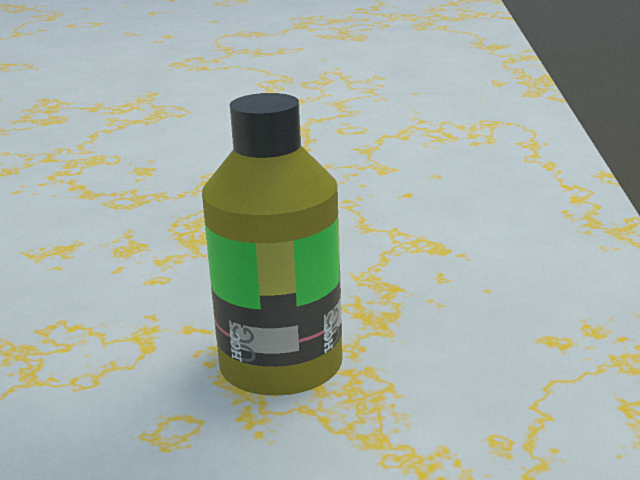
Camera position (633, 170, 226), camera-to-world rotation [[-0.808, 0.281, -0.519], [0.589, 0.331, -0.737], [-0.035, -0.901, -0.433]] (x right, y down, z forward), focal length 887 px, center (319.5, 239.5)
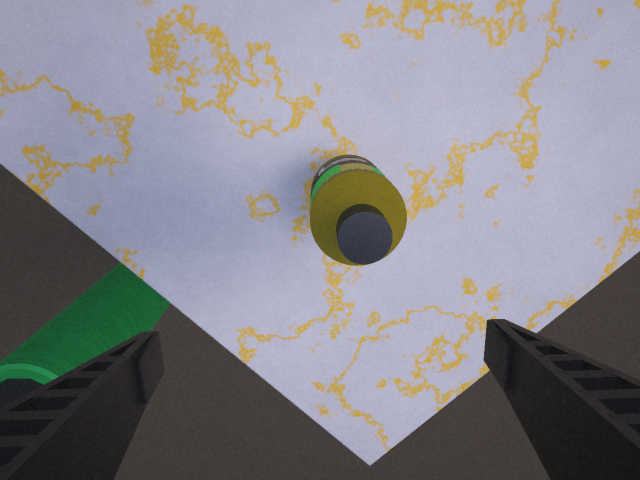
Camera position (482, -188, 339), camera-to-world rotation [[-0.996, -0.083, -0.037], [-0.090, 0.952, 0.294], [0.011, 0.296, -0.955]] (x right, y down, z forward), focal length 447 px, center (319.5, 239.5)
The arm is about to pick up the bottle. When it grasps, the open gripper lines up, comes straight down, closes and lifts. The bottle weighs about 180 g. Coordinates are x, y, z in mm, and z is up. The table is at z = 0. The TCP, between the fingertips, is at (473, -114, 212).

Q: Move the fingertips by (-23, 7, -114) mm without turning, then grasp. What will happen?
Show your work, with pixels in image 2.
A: Open fingertips: (268, 258) and (448, 252)
Their height above the table: 98 mm
Way in: clear.
The fingers overlap it by 24 mm from their tips.
They meet a corner or a slope.
That's too steep for friction to hold.
Answer: It slips out of the fingers as they lift.
